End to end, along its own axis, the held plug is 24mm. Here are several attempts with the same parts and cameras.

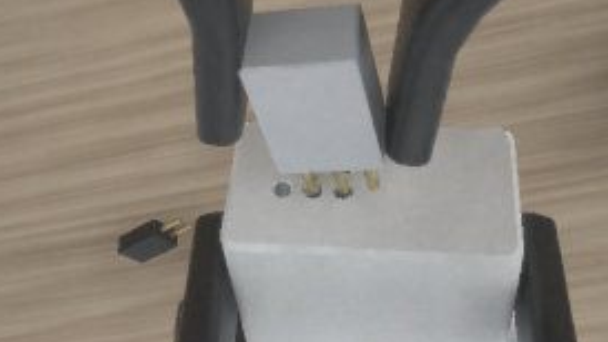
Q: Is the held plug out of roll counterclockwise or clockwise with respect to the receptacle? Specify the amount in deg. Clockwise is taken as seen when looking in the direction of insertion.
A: 0 degrees

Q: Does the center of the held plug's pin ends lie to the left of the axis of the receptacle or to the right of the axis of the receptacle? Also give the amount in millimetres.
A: 3.5 mm right

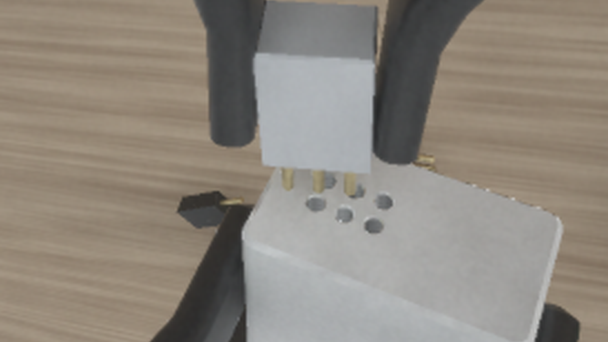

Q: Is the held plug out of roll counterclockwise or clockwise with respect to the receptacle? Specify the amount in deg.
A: 17 degrees counterclockwise

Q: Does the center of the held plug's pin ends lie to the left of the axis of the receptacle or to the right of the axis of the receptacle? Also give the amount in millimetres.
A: 3.6 mm left

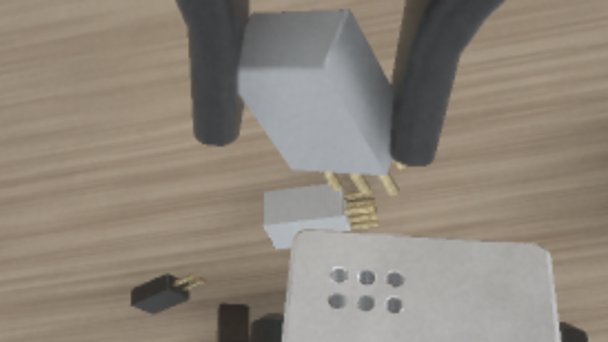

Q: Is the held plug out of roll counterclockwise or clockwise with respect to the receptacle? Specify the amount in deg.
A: 15 degrees clockwise

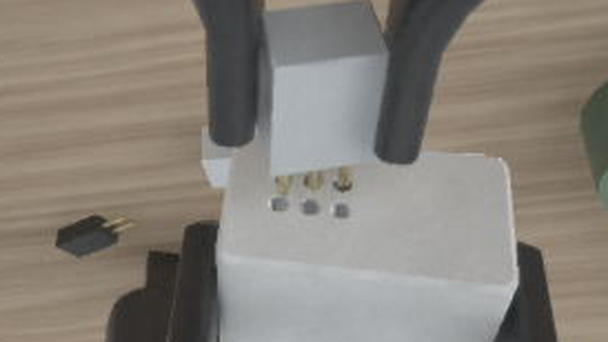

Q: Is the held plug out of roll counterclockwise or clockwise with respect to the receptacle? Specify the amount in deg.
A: 18 degrees counterclockwise

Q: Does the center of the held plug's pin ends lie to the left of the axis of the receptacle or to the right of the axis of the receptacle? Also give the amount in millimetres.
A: 0.3 mm left

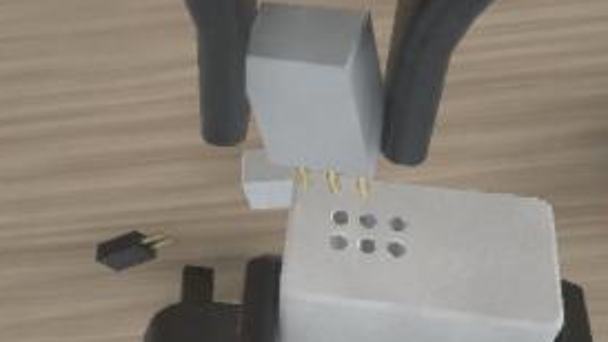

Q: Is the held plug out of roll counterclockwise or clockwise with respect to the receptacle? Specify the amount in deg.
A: 12 degrees clockwise

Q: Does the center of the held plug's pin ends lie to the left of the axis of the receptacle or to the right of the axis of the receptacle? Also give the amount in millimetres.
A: 4.4 mm left

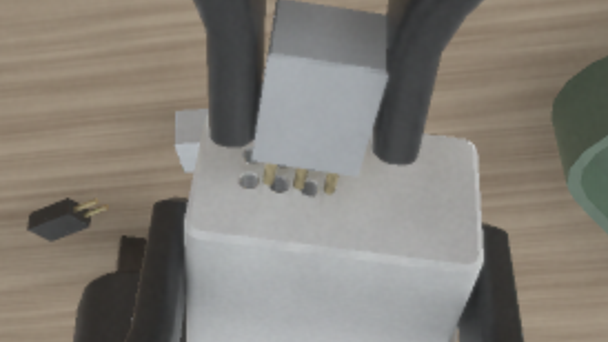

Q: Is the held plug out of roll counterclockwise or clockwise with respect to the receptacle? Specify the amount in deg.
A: 0 degrees

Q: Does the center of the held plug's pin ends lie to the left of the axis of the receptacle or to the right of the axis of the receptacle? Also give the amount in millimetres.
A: 2.2 mm right

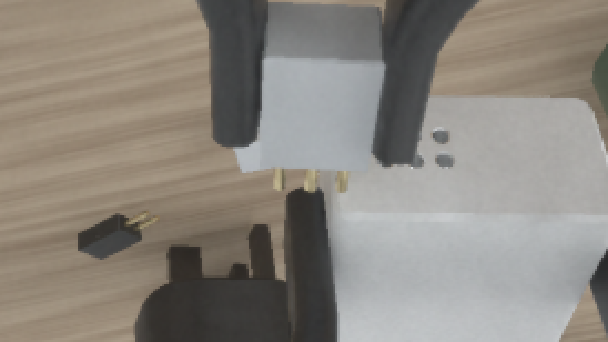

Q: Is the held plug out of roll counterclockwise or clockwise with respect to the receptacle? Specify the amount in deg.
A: 2 degrees clockwise

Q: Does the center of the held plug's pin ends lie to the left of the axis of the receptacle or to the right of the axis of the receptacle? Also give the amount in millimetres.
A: 11.2 mm left

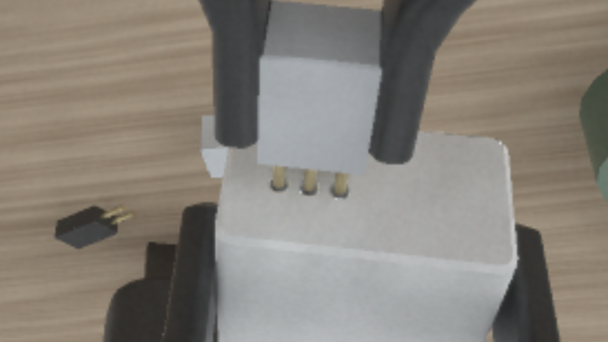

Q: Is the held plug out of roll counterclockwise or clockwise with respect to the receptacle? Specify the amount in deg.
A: 0 degrees

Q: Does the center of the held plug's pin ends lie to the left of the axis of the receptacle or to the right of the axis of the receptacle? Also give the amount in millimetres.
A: 0.0 mm
